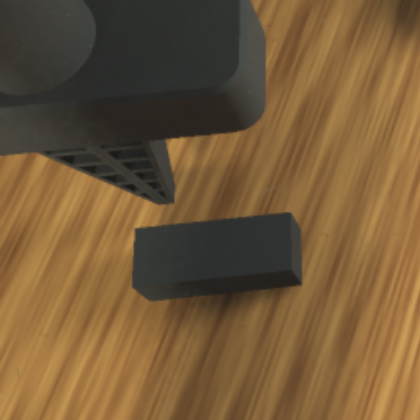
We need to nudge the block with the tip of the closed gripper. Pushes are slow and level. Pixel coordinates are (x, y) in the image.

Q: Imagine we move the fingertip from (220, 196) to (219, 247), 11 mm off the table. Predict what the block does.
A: It slides along with almost no turn.
